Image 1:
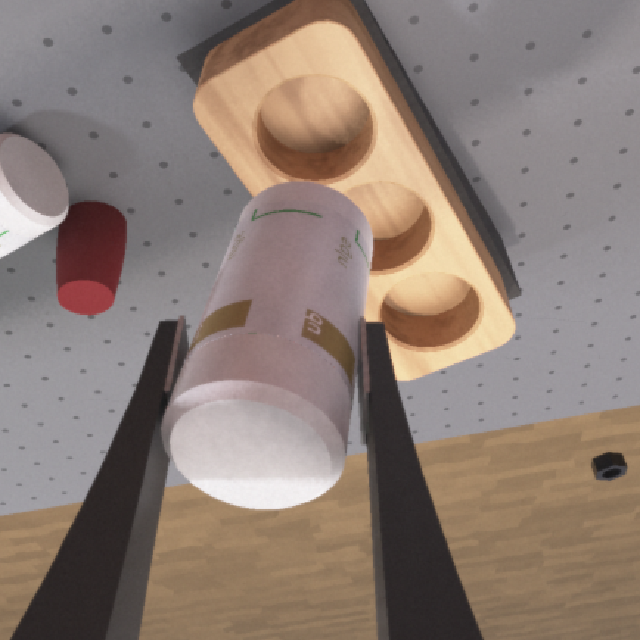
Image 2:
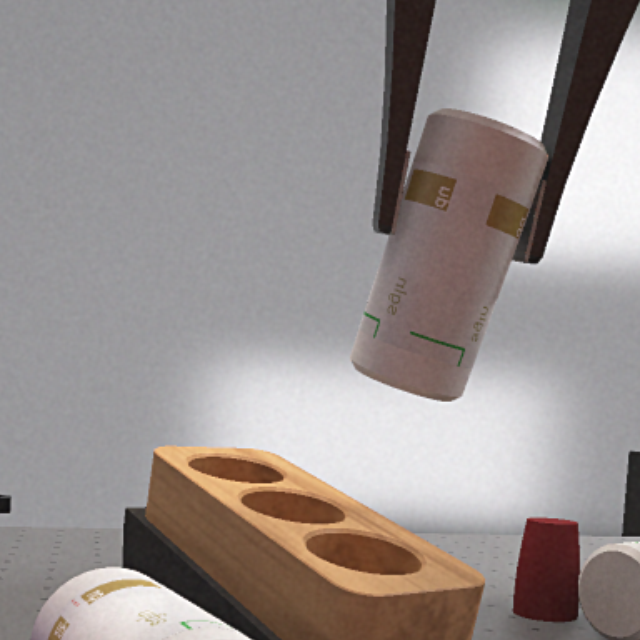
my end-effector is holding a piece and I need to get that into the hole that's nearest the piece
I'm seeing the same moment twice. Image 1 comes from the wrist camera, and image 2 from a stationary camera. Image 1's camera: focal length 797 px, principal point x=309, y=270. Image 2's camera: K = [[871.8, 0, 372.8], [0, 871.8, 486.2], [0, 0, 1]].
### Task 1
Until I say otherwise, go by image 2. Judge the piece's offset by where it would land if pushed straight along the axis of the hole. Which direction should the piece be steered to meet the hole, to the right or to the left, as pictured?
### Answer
It should be steered to the left.
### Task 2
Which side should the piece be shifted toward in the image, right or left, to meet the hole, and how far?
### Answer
Left, 1.3 mm
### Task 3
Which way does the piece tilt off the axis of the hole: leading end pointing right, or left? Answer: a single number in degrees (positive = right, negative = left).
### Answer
-7
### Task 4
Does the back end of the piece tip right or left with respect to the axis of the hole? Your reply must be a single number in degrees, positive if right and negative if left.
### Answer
+7
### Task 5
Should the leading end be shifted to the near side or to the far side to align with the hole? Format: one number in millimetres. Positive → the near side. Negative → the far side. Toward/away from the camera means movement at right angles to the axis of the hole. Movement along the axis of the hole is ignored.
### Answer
+1.9
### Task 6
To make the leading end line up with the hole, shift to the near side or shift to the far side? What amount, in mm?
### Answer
Near side, 1.9 mm
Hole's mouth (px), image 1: x=314, y=132
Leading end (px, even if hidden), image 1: x=306, y=235
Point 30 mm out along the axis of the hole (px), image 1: x=313, y=193
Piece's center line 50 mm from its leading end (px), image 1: x=264, y=399
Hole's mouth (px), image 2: x=364, y=550
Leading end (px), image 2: x=403, y=383
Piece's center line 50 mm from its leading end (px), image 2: x=472, y=183
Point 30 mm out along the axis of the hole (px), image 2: x=387, y=439
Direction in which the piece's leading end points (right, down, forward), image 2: [-0.32, 0.92, 0.25]
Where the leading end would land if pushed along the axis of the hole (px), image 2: x=370, y=548
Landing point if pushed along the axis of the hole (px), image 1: x=308, y=138
